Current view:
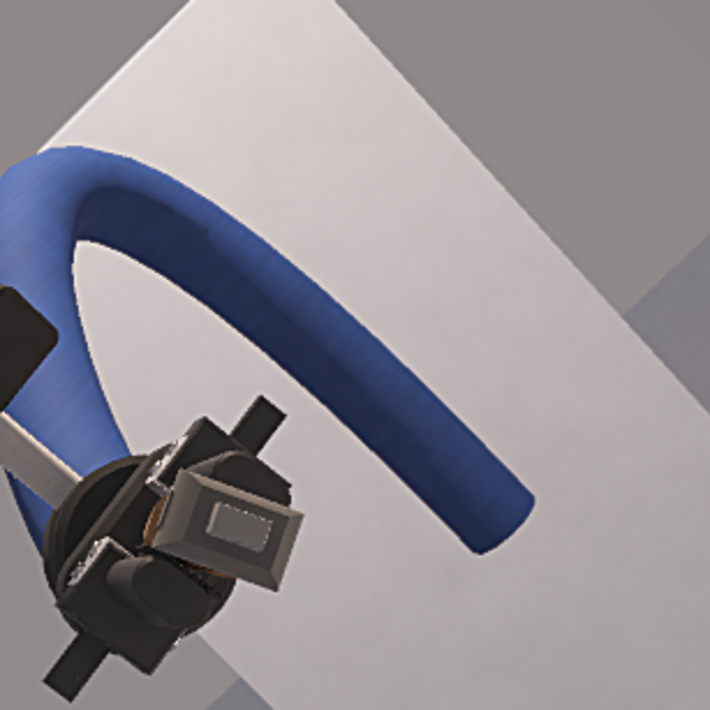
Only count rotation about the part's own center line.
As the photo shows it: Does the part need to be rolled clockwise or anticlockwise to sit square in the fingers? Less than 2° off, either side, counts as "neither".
clockwise
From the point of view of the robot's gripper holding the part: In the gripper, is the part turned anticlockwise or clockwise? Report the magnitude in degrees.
clockwise, 18°
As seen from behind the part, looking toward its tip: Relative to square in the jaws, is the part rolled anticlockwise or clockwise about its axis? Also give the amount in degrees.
clockwise, 18°
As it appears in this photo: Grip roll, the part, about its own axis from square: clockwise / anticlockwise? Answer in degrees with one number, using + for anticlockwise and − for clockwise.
18
